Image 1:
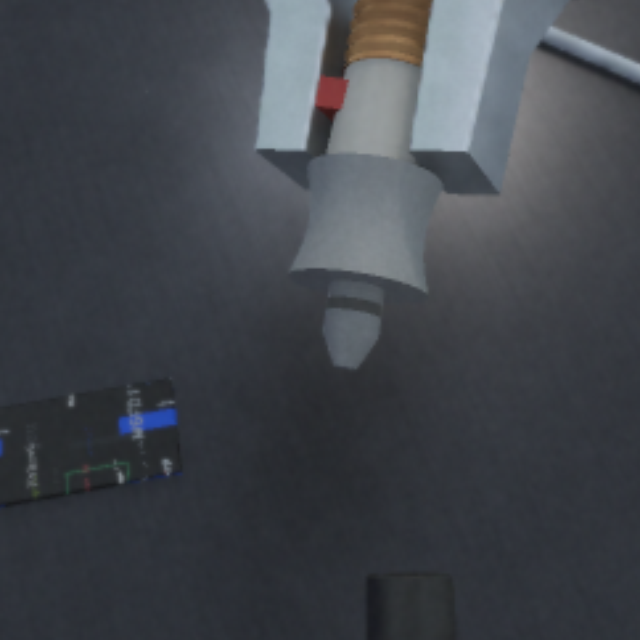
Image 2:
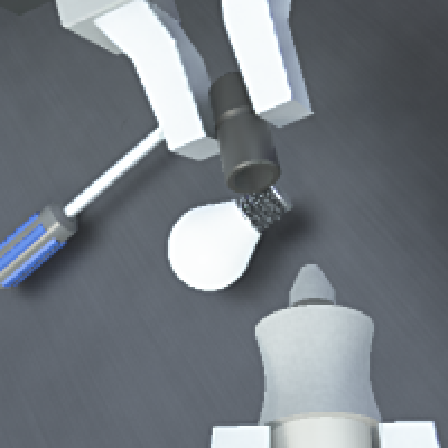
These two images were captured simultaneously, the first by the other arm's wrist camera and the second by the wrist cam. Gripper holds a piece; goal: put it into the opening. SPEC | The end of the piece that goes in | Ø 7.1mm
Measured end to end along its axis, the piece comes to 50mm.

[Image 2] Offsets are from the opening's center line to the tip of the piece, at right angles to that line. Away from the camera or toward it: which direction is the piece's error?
Toward the camera.
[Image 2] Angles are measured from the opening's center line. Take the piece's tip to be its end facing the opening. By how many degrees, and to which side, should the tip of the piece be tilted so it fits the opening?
10° to the left
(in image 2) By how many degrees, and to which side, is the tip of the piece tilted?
10° to the right
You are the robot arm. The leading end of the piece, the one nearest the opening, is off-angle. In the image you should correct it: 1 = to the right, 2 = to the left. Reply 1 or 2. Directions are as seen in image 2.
2
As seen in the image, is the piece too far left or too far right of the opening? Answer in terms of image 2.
Too far right
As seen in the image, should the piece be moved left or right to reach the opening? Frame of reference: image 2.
Left
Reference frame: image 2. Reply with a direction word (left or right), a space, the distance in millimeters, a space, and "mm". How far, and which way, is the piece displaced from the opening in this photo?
right 6 mm
